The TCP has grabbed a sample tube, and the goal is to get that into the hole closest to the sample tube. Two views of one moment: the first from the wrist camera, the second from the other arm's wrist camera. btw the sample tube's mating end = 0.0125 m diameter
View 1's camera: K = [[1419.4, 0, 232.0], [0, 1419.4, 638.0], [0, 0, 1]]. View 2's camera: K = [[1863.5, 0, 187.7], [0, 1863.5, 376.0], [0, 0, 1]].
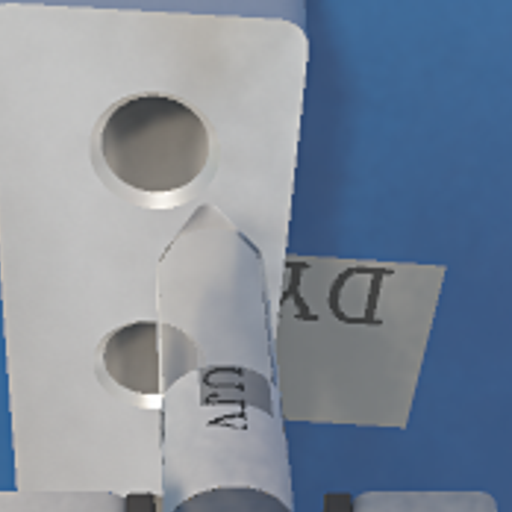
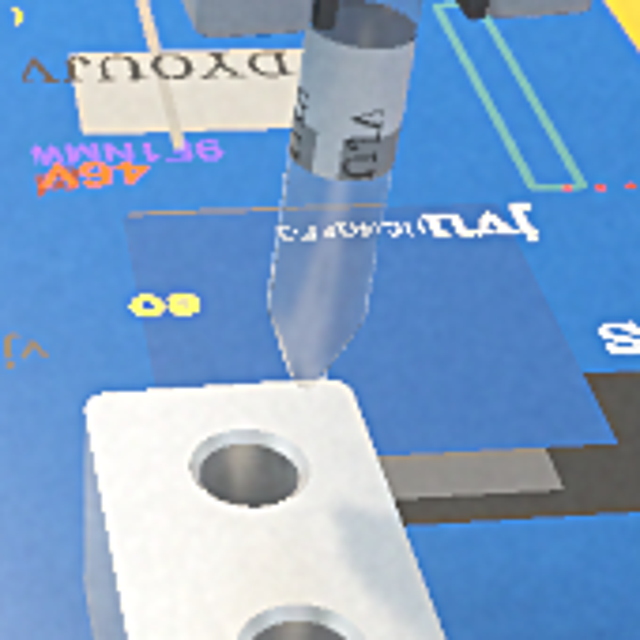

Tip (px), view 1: [206, 215]
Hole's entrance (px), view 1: [154, 152]
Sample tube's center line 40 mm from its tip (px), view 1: [224, 454]
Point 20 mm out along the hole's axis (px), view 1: [149, 251]
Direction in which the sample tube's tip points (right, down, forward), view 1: [-0.06, -0.78, 0.62]
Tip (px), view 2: [304, 381]
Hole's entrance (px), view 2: [249, 467]
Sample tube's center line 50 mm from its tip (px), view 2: [361, 29]
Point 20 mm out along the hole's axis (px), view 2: [259, 345]
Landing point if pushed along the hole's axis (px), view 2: [296, 460]
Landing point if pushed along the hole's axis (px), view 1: [207, 150]
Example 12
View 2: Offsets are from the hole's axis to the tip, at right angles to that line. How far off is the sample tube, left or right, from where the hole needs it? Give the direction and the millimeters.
6 mm right
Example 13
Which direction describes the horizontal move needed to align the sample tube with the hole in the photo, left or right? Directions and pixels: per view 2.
Left
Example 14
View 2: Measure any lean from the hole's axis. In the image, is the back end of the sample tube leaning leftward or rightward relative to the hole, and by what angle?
Rightward, 3°
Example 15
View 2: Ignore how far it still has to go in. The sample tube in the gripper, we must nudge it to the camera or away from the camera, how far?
To the camera, 2 mm.
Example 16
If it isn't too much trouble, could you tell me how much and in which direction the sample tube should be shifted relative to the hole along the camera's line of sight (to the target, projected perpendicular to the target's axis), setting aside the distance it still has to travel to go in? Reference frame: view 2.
2 mm toward the camera
